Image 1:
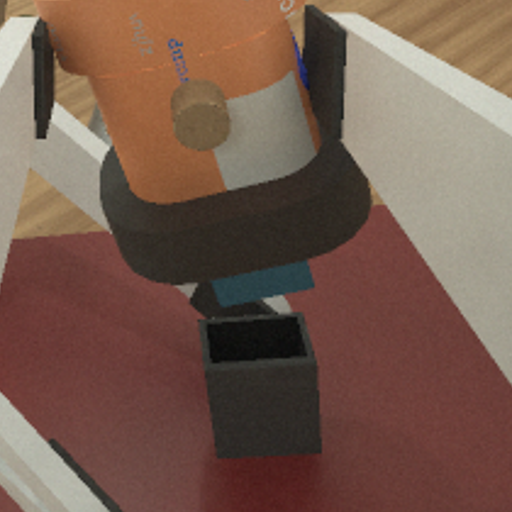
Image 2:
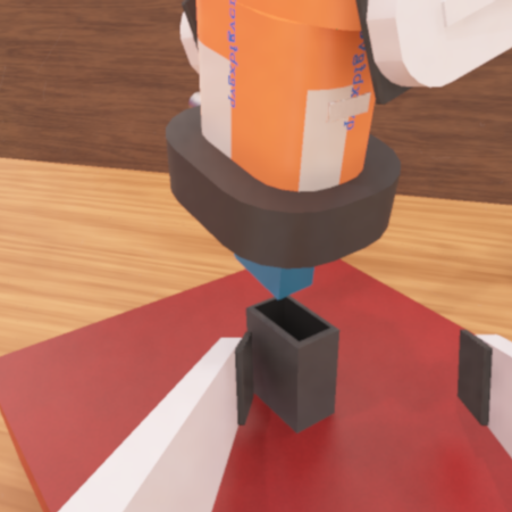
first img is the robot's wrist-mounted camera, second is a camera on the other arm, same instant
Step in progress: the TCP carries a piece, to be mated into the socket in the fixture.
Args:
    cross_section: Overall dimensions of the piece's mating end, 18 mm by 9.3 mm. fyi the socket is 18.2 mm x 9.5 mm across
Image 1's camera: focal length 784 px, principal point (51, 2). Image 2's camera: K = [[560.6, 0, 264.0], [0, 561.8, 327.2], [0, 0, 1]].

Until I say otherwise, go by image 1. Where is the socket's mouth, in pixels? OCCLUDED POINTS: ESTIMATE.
(254, 339)

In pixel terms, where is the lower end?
(264, 280)

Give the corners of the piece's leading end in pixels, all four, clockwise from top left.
(218, 273), (303, 255), (313, 288), (223, 307)

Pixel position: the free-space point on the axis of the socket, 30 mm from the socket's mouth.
(243, 223)

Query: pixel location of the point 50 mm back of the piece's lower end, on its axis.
(190, 63)

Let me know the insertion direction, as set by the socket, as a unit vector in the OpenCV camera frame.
[0.18, 0.89, 0.43]

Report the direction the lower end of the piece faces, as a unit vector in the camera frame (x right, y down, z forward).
[0.35, 0.87, 0.35]

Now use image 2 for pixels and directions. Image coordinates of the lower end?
(272, 272)

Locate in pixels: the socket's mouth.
(291, 317)

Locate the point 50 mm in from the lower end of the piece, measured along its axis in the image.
(286, 37)

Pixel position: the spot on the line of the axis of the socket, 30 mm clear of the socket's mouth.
(291, 198)

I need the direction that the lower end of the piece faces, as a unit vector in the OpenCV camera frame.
[-0.04, 0.71, 0.70]

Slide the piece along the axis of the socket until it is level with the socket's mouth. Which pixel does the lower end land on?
(272, 316)

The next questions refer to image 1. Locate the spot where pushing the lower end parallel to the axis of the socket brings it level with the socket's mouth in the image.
(267, 325)

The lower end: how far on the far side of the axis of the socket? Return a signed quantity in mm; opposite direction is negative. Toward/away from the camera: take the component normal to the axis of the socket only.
+3.5

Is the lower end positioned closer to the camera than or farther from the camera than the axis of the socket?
farther

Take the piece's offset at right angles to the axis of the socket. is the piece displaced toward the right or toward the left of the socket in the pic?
toward the right

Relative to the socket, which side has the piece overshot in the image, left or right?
Right

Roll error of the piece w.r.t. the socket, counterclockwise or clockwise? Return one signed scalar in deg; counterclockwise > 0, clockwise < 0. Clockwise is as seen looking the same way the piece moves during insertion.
-0.4

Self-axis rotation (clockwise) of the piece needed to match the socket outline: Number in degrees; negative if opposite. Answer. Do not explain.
-0.4

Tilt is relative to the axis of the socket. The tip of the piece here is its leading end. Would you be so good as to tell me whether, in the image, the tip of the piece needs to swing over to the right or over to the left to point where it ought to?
It needs to swing 10.3° over to the left.

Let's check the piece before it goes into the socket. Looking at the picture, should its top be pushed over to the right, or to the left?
Right

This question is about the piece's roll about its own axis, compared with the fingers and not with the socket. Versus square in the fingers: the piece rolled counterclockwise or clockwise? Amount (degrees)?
clockwise, 0.8 degrees

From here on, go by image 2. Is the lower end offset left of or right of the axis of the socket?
left
